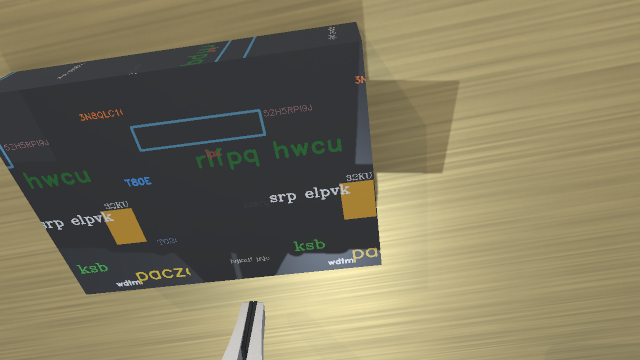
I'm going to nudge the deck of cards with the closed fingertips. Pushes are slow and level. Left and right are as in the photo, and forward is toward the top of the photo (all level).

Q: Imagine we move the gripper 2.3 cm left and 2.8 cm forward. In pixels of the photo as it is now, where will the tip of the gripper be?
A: (166, 240)

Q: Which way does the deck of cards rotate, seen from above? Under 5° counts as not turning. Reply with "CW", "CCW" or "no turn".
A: CW

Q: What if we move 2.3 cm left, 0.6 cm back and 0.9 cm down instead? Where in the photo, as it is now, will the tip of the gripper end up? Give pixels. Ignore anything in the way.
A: (192, 299)

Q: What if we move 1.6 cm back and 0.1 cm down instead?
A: (258, 336)
